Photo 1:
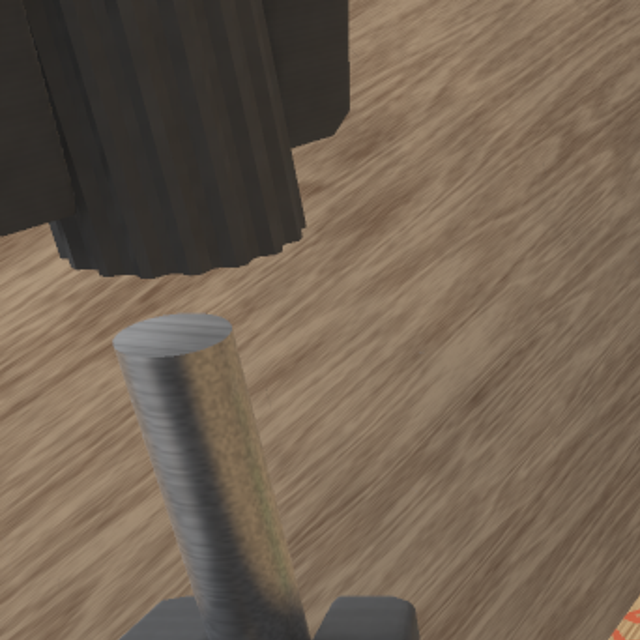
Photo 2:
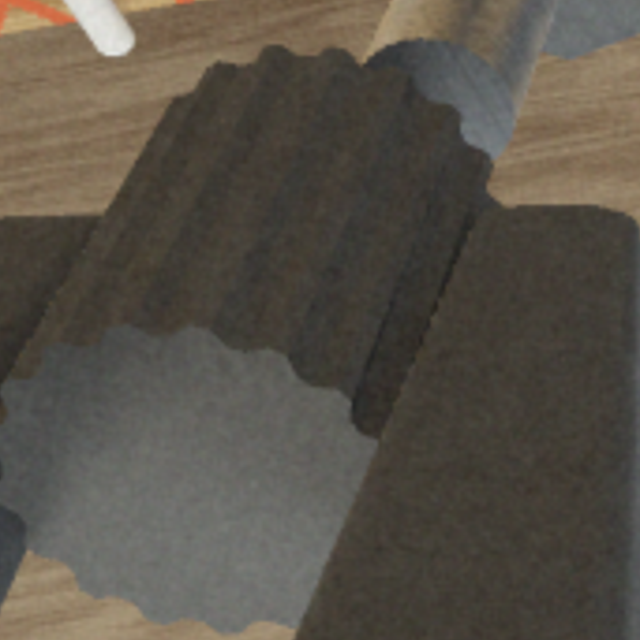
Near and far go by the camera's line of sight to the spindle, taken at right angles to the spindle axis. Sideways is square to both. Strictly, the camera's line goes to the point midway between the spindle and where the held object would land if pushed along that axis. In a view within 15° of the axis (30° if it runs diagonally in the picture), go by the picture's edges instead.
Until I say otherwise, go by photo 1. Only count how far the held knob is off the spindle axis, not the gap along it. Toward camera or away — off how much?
3 mm away from the camera.
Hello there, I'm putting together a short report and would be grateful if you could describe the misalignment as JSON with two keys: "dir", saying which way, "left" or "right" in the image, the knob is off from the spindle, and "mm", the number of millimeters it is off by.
{"dir": "right", "mm": 2}
